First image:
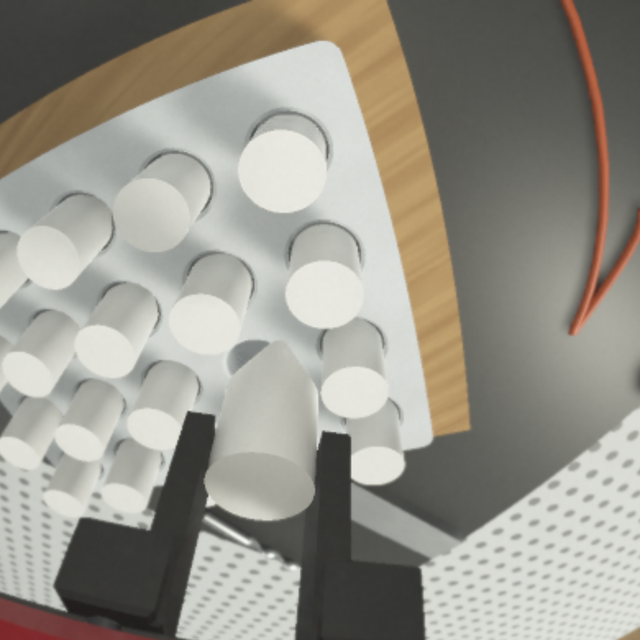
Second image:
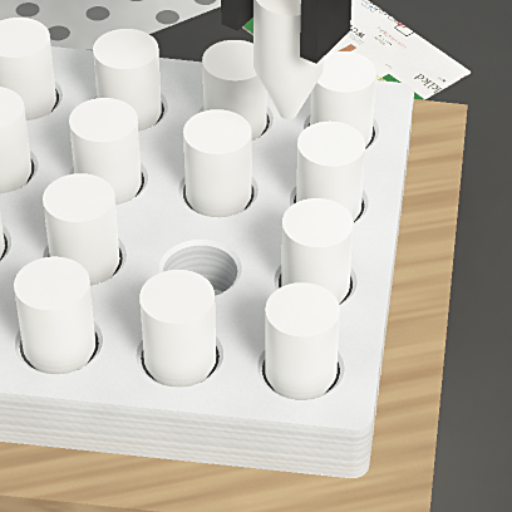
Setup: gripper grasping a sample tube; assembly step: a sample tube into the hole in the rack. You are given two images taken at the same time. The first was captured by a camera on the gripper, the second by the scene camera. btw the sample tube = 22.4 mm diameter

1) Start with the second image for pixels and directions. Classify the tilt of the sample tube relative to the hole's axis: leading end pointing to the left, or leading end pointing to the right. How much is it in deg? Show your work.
Leading end at (287, 113)
30 mm back along its center line: (289, 39)
If it were straight, that would be at (289, 39)
The difference has a component of 0.4 px to the right
At about 3.23 px/mm, that's 0.4 / 3.23 = 0.1 mm
Its tail end leans asin(0.1 / 30) = 0° that way
Answer: 0 degrees

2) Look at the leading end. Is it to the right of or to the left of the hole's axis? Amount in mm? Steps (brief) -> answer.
Leading end at (287, 113), hole at (200, 268)
Gap along the axis ≈ 41.2 mm
Pushed straight in, it lands at (286, 206)
Its miss has a component of 86.4 px to the right
Scale that way ≈ 3.01 px/mm
Offset = 86.4 / 3.01 = 28.7 mm
Answer: right, 28.7 mm

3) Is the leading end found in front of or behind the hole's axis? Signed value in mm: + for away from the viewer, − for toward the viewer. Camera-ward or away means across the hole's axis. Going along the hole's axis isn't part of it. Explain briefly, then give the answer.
The second image: leading end at (287, 113), hole at (200, 268)
The first image: leading end at (278, 348), hole at (256, 367)
Let g be the gap along the axis, d the offset away from the second image's camera, and s the offset to the right in the second image
s ≈ 28.7 mm
In the second image it looks 49.2 mm out along the axis: 0.7 g + 0.71 d - 0.03 s = 49.2
In the first image it looks -6.0 mm out along the axis: 0.63 g - 0.62 d - 0.47 s = -6.0
Solving: g = 41.3 mm, d = 29.8 mm
Answer: 29.8

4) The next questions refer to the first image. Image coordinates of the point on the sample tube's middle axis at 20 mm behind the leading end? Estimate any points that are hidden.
(272, 397)

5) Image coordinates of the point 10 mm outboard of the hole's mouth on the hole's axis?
(253, 383)

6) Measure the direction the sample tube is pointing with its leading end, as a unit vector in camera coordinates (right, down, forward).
[0.13, -0.66, 0.74]

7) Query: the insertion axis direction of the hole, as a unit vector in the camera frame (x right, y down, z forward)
[0.13, -0.65, 0.74]

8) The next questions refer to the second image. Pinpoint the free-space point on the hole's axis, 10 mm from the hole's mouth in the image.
(199, 246)

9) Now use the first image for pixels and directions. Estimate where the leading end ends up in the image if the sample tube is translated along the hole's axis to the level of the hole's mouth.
(288, 278)

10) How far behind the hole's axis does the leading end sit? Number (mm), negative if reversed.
-40.7

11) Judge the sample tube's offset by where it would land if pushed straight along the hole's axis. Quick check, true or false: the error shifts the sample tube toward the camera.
True
